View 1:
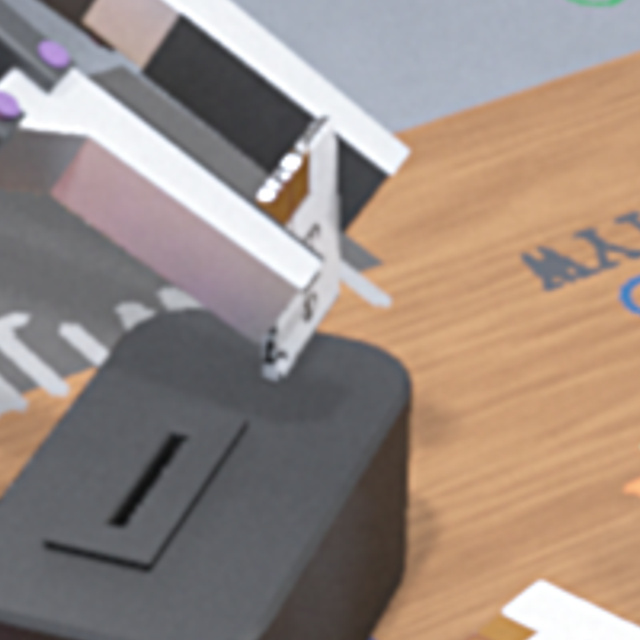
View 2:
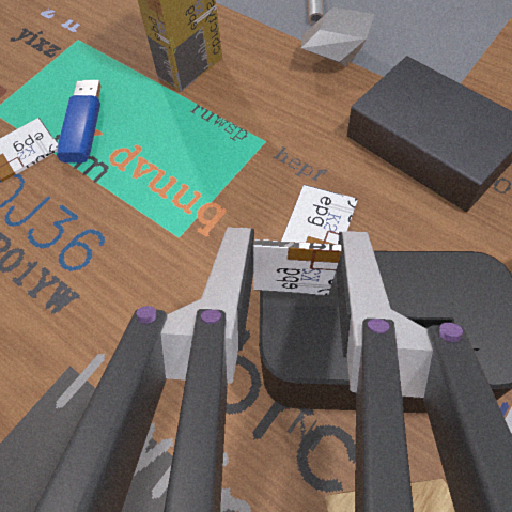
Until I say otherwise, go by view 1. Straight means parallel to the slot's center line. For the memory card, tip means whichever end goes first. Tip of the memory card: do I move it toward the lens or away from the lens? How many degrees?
Toward the lens, 2°
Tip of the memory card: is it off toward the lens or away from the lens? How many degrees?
Away from the lens, 2°
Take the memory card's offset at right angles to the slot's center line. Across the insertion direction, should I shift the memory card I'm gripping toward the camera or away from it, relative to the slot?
I should shift it toward the camera.
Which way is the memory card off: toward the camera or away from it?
Away from the camera, 31.6 mm.
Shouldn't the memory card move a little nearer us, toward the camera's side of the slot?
Yes
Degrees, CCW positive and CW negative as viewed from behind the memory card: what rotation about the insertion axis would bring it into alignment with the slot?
2°
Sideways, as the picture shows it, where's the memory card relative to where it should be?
Too far right
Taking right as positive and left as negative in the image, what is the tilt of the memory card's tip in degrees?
2°
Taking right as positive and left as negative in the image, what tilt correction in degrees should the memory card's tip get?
-2°
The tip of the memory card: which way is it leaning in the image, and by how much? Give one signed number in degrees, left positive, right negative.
-2°
